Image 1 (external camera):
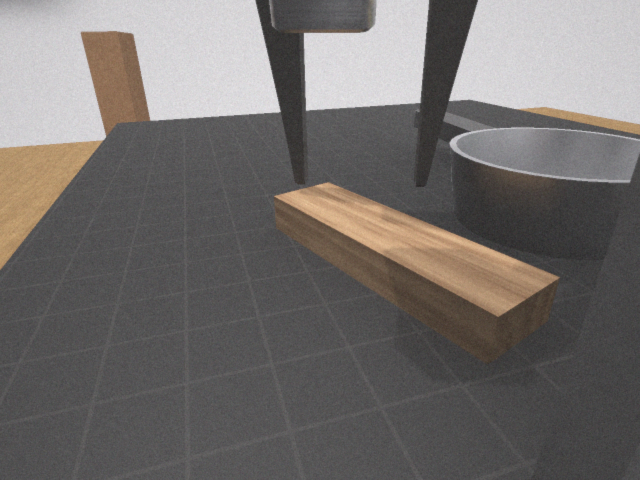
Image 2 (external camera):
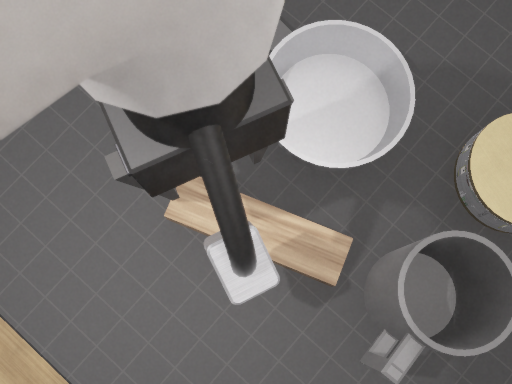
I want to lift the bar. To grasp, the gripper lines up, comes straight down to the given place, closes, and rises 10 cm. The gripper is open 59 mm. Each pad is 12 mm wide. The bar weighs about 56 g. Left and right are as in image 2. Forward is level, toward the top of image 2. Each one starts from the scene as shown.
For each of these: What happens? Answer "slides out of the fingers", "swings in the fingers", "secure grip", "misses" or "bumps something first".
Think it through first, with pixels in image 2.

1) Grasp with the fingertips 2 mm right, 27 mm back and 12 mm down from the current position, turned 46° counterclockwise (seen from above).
Open fingertips: (203, 250) and (230, 176)
Their height above the table: 12 mm
Way in: clear.
The fingers overlap it by 7 mm from their tips.
Width at the pads: 37 mm
Once gripped, the pads press on it head-on.
Weight: about 56 g
Center of mass: (258, 228), 33 mm horizontally from the middle of where it's gripped
The pads can hold that.
Answer: secure grip

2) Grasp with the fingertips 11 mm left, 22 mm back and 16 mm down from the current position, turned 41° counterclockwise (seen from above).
Open fingertips: (182, 242) and (216, 172)
Their height above the table: 8 mm
Way in: clear.
The fingers overlap it by 11 mm from their tips.
Width at the pads: 37 mm
Once gripped, the pads press on it head-on.
Weight: about 56 g
Center of mass: (258, 228), 47 mm horizontally from the middle of where it's gripped
The pads can hold that.
Answer: secure grip

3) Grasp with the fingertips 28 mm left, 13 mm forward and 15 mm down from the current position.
Open fingertips: (143, 178) and (214, 146)
Their height above the table: 8 mm
Way in: clear.
Between the pads: nothing. They close 4 mm to the side of it.
Answer: misses
